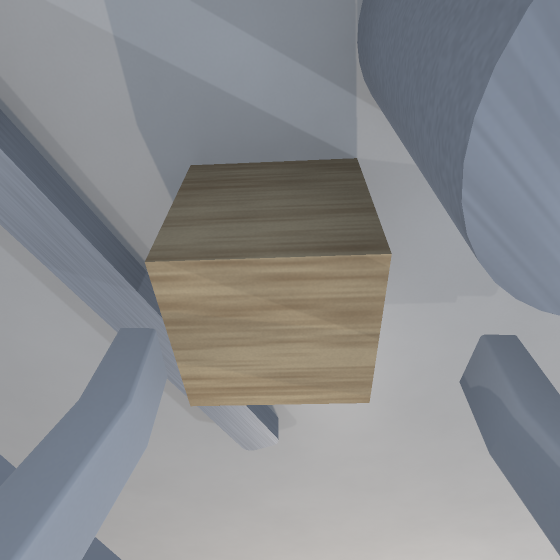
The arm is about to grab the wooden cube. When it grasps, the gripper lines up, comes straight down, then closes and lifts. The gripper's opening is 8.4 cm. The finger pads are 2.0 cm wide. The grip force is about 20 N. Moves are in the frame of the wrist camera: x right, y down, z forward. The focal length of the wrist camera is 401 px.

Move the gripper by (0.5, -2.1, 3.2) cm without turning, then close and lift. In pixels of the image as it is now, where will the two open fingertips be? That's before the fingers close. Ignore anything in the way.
(203, 277) and (440, 281)

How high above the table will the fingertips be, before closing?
2.8 cm

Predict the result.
A finger hits the wooden cube on the way in.

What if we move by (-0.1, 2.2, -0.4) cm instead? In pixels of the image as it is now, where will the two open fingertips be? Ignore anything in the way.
(154, 443) and (474, 449)

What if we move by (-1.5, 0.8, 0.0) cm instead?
(107, 385) and (414, 390)
